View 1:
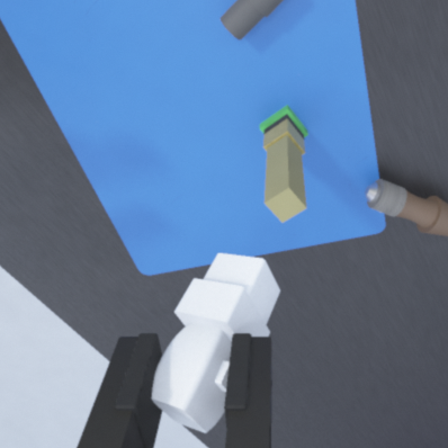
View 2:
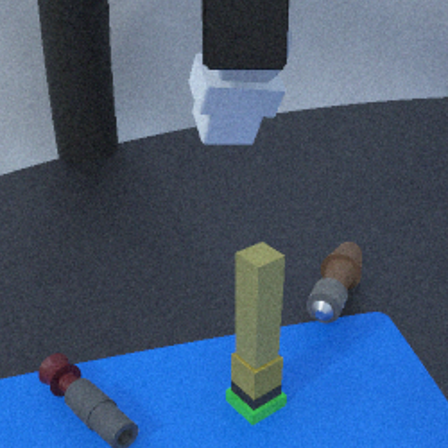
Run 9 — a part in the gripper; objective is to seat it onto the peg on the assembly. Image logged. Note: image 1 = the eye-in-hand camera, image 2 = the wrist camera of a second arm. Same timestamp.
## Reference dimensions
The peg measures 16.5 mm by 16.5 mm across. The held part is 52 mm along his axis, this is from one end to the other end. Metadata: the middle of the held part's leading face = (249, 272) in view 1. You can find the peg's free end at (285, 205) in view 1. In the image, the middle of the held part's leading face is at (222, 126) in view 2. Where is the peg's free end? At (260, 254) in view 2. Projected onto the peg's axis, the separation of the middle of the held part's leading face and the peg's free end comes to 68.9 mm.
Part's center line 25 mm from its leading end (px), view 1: (220, 332)
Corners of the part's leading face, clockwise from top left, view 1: (216, 252), (264, 258), (281, 291), (236, 284)
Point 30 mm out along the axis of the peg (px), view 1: (286, 241)
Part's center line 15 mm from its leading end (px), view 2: (231, 97)
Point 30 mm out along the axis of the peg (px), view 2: (262, 197)
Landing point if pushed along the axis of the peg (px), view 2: (224, 271)
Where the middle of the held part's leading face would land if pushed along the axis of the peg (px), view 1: (257, 178)
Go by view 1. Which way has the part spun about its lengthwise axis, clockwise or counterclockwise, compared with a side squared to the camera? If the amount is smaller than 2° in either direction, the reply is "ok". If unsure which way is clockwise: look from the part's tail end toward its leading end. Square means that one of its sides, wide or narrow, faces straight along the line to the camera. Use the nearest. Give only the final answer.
Counterclockwise
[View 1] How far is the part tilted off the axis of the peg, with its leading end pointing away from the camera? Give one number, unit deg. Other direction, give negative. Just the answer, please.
-15
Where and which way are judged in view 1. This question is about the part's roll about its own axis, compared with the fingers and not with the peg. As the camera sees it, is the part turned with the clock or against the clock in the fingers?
against
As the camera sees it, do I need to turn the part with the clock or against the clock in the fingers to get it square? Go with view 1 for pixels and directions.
with
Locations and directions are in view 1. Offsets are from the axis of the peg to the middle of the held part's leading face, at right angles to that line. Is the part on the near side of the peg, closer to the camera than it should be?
Yes
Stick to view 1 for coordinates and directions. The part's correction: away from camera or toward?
Away from the camera.
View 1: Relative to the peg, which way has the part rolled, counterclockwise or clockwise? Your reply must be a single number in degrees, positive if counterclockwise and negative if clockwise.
-21
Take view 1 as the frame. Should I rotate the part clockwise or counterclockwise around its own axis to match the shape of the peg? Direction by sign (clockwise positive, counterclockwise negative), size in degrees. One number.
-21
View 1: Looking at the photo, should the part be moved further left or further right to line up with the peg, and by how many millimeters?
Further right, 15.2 mm
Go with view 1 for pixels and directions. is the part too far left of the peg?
yes
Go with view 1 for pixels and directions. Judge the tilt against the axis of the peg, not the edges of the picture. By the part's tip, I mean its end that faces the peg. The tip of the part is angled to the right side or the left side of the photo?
It is angled to the right side.
